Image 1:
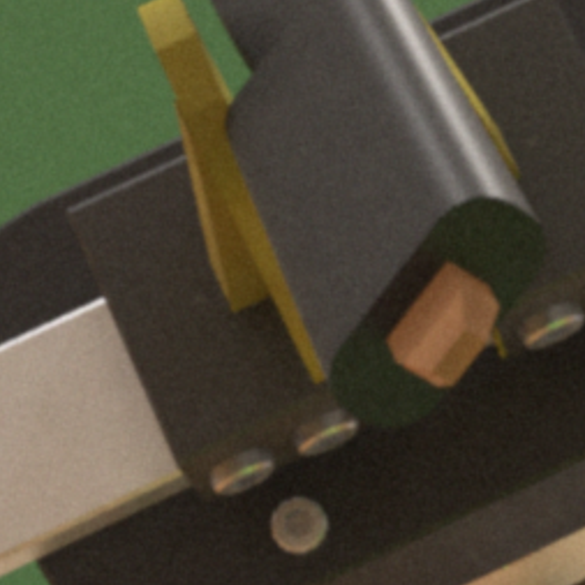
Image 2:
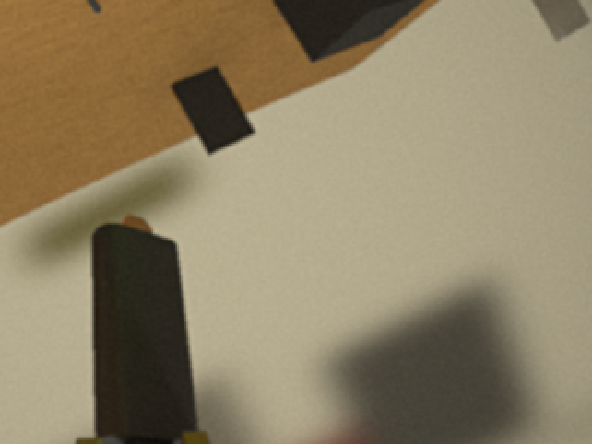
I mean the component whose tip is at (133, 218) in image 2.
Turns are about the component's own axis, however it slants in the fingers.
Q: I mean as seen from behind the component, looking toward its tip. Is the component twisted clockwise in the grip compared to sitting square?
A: Yes
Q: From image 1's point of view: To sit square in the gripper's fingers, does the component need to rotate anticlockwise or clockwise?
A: Clockwise
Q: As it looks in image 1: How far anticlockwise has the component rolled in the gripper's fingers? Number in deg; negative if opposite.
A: 30.7
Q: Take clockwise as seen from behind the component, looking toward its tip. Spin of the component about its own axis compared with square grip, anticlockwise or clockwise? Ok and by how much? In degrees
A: 30.7° clockwise
